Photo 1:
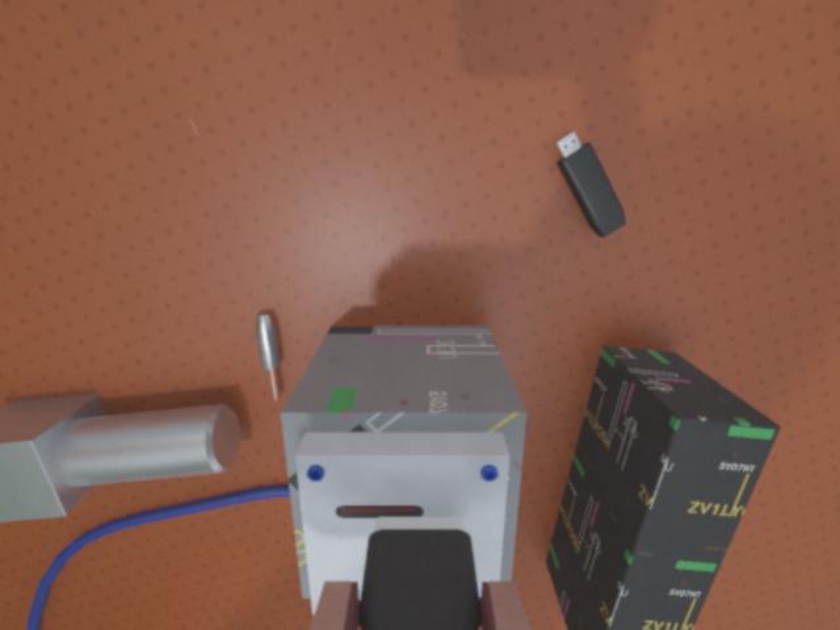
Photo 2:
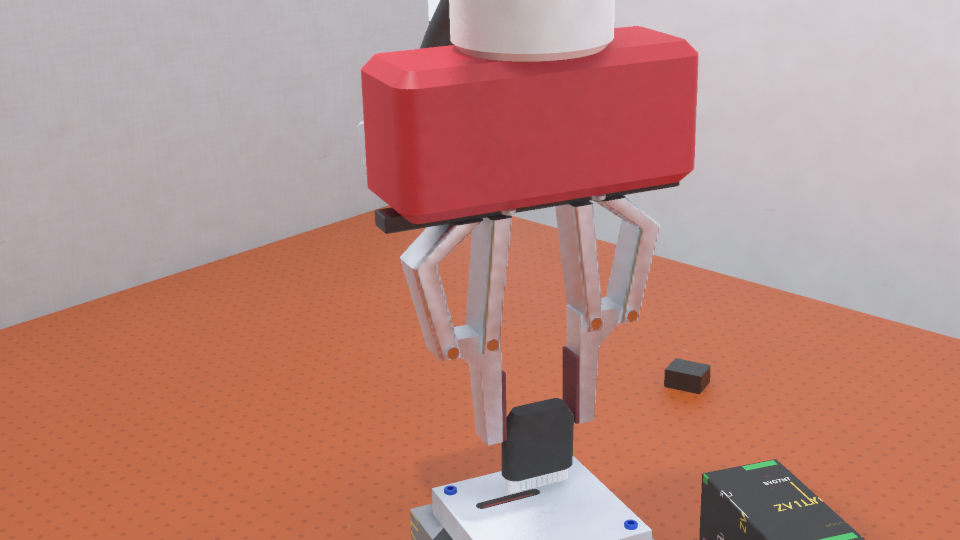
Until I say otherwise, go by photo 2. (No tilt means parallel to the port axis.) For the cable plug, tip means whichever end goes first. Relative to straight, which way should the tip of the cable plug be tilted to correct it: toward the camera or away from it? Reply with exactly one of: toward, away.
toward

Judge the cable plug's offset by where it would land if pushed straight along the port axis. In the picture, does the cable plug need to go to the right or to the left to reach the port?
It needs to go to the left.

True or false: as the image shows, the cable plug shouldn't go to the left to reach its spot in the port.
False

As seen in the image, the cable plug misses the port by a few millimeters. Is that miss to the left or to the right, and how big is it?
To the right, 11 mm

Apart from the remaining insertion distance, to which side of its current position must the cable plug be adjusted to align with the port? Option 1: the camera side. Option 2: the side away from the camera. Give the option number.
1

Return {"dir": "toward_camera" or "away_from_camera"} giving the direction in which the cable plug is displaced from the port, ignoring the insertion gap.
{"dir": "away_from_camera"}
